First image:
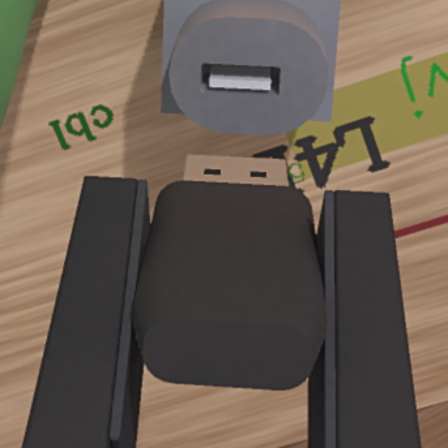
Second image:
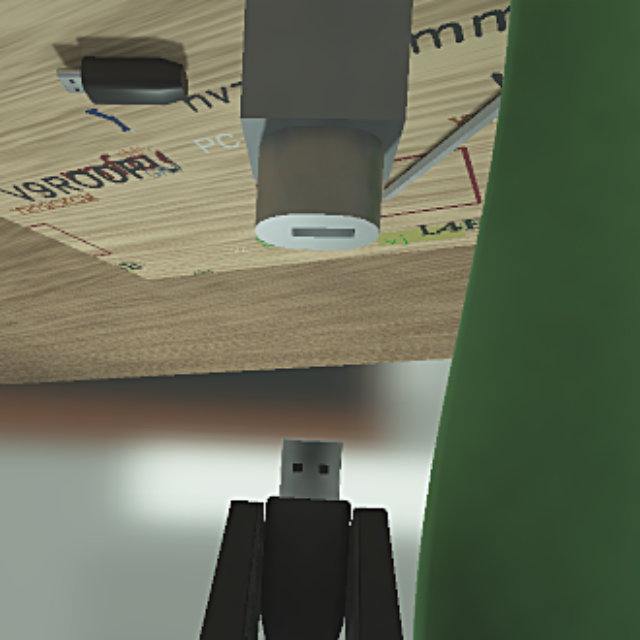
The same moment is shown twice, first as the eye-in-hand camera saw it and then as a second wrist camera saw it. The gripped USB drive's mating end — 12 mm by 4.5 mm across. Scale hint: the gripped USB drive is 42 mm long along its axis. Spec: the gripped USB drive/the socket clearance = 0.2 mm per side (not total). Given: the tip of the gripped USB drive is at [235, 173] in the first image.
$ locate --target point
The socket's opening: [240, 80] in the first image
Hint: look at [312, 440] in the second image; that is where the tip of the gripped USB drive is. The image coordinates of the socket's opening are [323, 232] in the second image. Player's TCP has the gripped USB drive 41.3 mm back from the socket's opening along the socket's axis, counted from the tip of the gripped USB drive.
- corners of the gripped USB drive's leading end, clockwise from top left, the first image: [186, 153], [286, 158], [283, 193], [184, 188]
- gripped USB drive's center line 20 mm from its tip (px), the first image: [232, 243]
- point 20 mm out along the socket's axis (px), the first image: [238, 119]
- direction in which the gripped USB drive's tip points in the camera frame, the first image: [0.08, -0.30, 0.95]
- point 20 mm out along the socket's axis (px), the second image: [317, 334]
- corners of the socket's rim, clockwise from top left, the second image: [291, 227], [355, 228], [353, 238], [292, 236]
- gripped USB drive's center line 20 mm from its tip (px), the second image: [306, 537]
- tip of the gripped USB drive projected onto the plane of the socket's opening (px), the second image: [323, 232]
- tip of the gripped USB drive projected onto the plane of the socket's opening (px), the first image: [240, 80]
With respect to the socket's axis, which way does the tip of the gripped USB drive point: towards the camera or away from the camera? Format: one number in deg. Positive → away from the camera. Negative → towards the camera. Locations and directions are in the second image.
0
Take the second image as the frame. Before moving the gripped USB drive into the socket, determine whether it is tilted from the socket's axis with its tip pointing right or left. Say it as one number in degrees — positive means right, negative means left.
0
